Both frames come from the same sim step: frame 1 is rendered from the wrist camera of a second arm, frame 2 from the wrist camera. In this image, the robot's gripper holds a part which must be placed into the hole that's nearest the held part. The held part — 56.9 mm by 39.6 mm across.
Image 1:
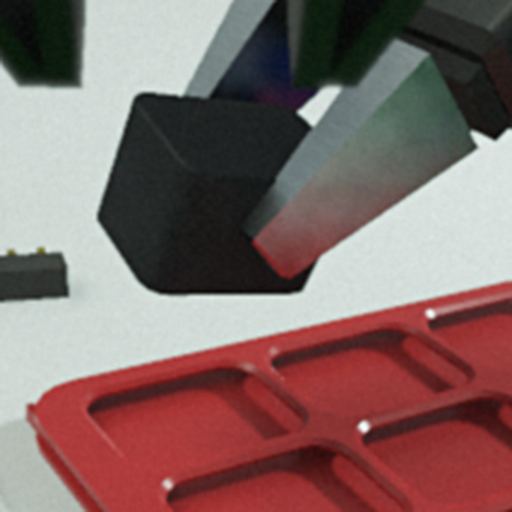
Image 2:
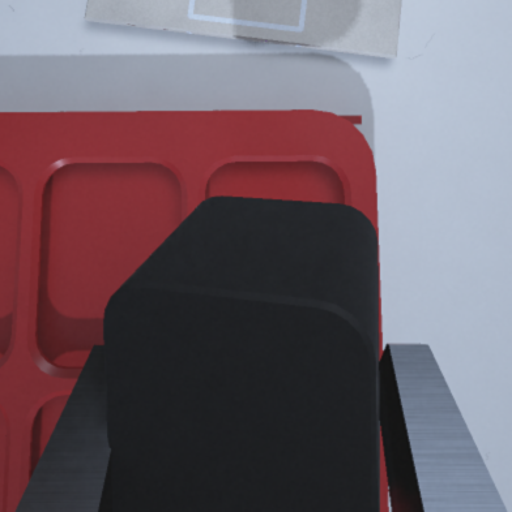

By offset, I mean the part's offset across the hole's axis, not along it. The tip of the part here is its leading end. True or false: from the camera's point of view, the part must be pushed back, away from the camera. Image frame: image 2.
True

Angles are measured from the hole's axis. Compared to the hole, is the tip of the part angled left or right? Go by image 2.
Right.

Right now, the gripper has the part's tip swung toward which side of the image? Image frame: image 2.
Right

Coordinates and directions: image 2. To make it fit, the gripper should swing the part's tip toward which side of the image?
Left

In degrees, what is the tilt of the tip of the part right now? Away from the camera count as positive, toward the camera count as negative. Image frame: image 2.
-10°

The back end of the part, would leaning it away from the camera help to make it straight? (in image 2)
No
